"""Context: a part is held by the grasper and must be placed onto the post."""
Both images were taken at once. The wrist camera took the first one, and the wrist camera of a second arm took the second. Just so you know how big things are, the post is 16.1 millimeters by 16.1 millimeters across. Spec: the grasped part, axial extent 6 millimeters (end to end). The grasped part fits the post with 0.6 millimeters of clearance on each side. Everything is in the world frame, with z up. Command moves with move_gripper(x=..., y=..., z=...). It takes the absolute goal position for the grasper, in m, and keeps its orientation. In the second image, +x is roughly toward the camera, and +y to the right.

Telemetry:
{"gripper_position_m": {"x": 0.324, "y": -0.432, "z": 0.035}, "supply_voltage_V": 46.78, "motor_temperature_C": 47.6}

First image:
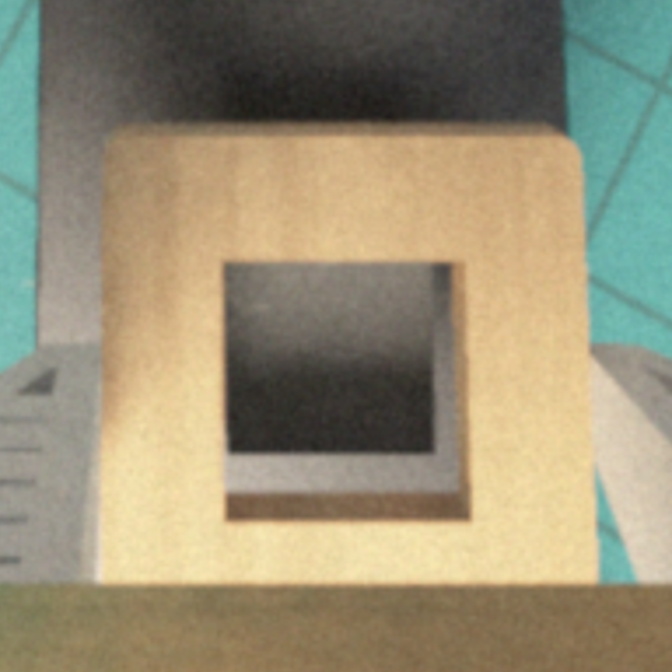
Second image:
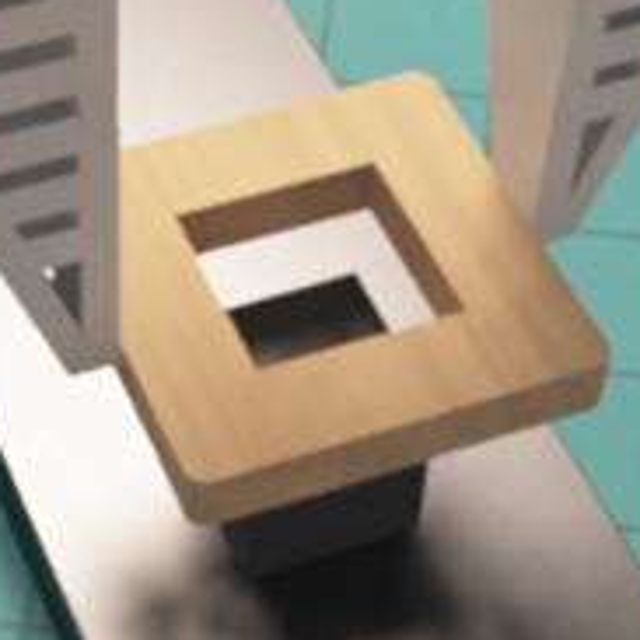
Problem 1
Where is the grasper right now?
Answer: {"x": 0.324, "y": -0.432, "z": 0.035}
